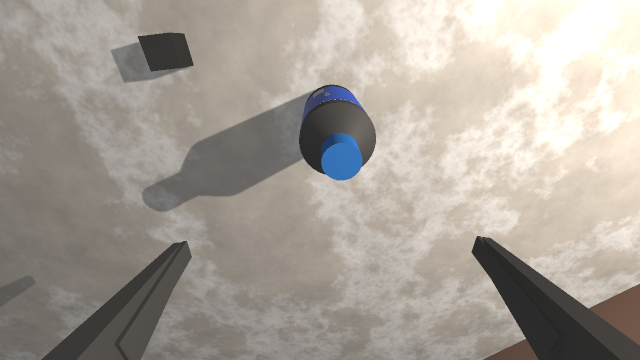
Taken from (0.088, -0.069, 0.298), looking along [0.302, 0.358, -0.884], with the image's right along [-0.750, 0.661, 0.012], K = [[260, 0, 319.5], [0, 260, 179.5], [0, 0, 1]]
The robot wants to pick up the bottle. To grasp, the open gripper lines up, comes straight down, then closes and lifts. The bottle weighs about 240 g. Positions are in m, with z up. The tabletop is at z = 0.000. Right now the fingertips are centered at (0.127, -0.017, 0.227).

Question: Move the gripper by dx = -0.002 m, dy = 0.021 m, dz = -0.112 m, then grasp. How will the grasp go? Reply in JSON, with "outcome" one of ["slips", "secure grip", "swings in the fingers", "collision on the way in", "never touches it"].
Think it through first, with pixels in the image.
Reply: Open fingertips: (277, 160) and (410, 158)
Their height above the table: 0.114 m
Way in: clear.
The fingers overlap it by 0.022 m from their tips.
Width at the pads: 0.027 m
Once gripped, the pads press on it about 15° from head-on.
Weight: about 240 g
Center of mass: (334, 127), 0.007 m horizontally from the middle of where it's gripped
The pads can hold that.
Answer: {"outcome": "secure grip"}

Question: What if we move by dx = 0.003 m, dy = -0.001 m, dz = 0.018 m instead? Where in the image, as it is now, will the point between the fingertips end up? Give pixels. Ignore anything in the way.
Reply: (325, 291)

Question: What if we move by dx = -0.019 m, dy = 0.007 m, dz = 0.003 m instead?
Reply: (388, 236)

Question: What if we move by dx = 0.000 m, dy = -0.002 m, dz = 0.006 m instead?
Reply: (329, 254)

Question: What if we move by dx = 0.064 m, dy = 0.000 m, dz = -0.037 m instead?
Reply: (241, 258)

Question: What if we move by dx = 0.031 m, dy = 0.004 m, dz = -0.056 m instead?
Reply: (291, 210)

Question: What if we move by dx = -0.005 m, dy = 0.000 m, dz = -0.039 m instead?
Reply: (336, 185)

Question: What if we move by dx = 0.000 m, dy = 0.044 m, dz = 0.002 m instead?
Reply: (400, 309)
